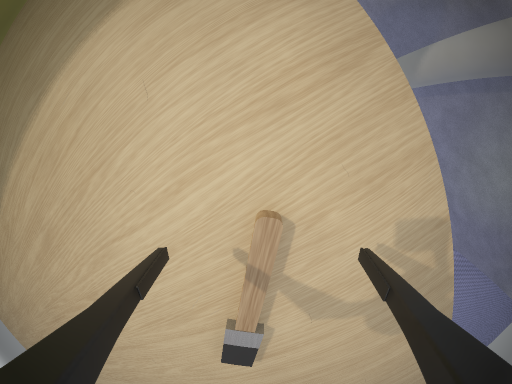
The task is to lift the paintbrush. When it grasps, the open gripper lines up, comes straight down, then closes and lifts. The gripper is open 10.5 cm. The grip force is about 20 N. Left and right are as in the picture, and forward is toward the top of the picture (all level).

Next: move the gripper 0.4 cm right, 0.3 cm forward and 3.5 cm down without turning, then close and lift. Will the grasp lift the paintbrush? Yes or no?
Yes

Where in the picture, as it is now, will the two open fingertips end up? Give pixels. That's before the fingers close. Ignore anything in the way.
[192, 221] and [346, 221]
